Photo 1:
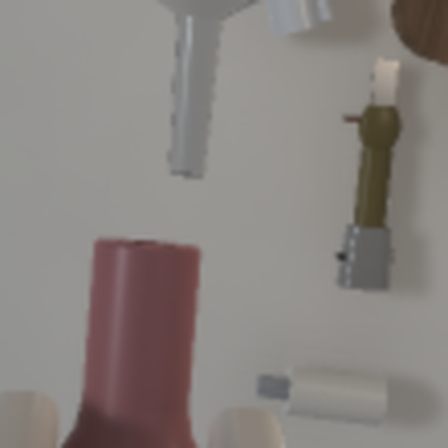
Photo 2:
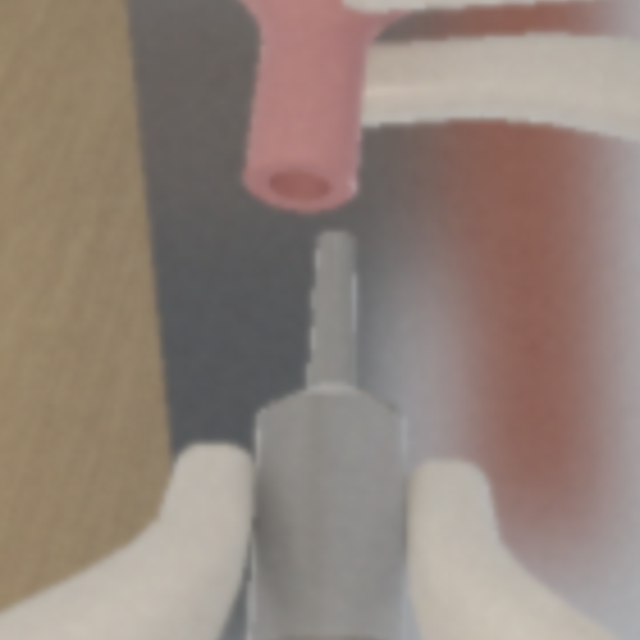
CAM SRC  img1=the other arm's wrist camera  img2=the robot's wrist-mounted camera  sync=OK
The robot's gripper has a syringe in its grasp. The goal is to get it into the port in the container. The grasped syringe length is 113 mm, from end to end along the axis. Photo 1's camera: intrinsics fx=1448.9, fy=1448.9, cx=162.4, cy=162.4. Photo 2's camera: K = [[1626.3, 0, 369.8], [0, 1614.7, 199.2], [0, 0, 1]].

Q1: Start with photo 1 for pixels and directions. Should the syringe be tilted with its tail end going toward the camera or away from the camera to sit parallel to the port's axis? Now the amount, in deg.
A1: away, 4 deg
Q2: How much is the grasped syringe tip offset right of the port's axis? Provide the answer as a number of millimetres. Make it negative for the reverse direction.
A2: 3.7
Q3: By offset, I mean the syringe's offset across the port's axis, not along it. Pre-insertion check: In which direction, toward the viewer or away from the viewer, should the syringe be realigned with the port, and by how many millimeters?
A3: Away from the viewer, 4.6 mm
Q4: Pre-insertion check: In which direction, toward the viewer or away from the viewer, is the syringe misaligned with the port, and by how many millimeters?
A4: Toward the viewer, 4.6 mm
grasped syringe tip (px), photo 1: (186, 175)
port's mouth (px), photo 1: (147, 243)
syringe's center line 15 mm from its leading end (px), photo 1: (197, 39)
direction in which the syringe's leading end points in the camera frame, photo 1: [-0.08, 0.99, 0.06]
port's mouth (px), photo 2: (299, 186)
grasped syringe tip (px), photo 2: (336, 239)
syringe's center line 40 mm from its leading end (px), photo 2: (328, 615)
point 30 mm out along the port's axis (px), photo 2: (270, 442)
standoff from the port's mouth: 8.1 mm
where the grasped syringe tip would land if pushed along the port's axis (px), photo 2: (342, 174)
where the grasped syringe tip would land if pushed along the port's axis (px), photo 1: (180, 247)
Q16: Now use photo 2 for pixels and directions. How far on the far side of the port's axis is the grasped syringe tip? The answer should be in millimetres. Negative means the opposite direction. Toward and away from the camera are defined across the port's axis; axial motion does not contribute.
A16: -3.8
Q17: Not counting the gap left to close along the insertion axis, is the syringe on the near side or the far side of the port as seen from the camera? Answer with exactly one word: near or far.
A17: near
